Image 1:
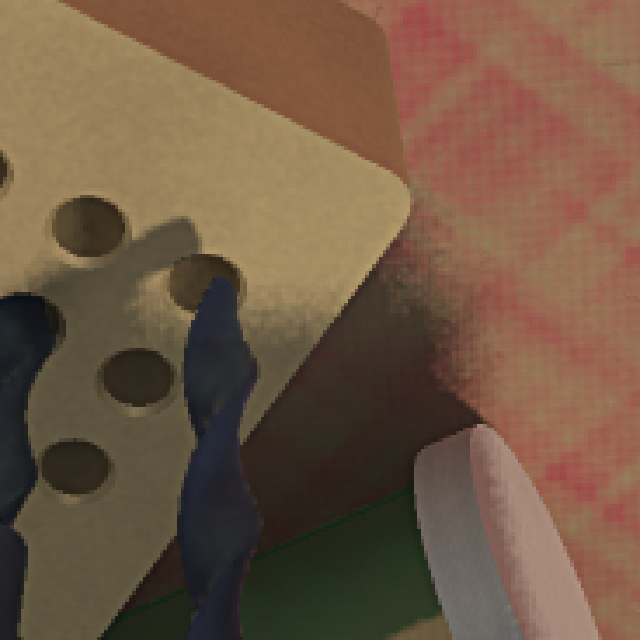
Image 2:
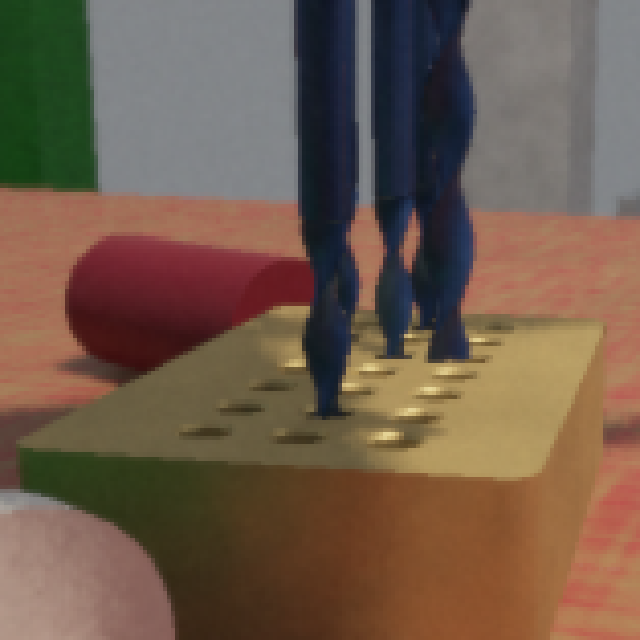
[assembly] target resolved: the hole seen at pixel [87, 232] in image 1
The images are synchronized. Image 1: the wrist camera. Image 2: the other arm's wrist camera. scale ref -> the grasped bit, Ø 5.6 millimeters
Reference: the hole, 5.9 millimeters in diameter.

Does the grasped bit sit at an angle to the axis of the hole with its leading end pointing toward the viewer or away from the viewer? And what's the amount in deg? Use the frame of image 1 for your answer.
0 degrees

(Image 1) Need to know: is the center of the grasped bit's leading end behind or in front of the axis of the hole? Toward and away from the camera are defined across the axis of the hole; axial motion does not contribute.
In front
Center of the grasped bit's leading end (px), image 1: [221, 307]
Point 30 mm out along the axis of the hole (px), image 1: [54, 525]
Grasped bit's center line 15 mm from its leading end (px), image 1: [221, 455]
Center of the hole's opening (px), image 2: [416, 415]
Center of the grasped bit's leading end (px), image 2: [448, 358]
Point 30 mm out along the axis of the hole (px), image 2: [415, 159]
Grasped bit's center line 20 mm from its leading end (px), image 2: [448, 173]
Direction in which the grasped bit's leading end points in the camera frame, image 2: [-0.01, 0.97, 0.23]
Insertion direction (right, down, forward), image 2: [-0.01, 0.97, 0.23]
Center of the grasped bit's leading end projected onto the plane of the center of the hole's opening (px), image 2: [448, 440]
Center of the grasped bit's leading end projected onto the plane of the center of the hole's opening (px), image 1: [222, 230]

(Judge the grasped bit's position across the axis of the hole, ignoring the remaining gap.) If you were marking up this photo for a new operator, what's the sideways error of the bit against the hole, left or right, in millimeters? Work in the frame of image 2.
Right, 3.6 mm

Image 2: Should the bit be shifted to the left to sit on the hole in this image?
Yes
